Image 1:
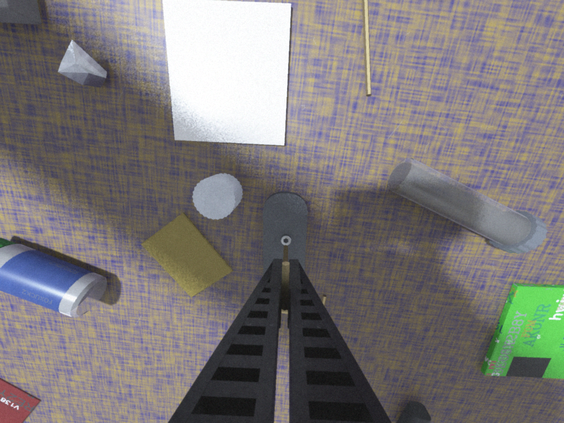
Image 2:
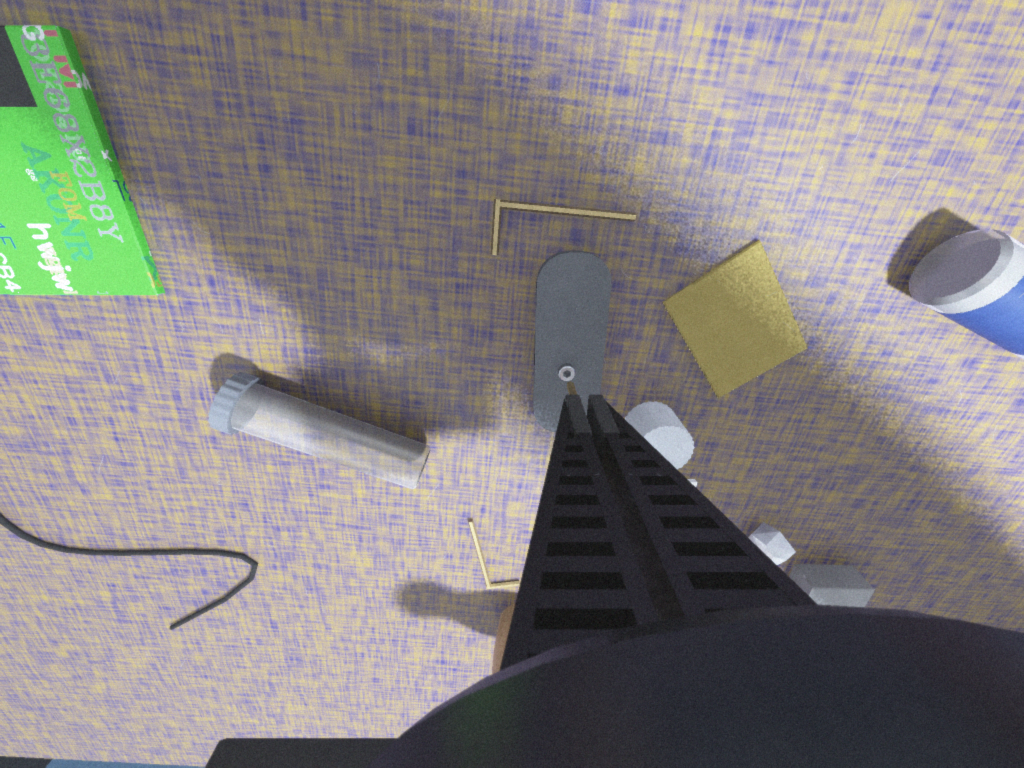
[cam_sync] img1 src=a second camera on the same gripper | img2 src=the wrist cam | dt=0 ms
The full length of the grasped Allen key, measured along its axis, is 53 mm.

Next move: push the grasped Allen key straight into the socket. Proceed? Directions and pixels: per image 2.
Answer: Yes. It's lined up and straight, so guide it straight in.
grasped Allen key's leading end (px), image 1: (285, 247)
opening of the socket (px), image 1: (286, 241)
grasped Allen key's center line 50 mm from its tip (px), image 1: (284, 302)
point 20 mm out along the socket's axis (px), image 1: (285, 255)
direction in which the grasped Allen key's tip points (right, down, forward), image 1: [0.02, -0.28, 0.96]
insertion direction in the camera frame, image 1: [0.03, -0.28, 0.96]
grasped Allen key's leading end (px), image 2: (570, 384)
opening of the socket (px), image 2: (567, 374)
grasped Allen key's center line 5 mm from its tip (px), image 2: (571, 389)
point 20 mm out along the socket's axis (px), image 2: (573, 396)
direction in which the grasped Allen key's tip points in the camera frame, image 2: [0.01, -0.43, 0.90]
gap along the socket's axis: 9.3 mm
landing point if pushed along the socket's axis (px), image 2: (567, 374)
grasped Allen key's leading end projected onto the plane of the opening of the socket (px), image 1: (285, 240)
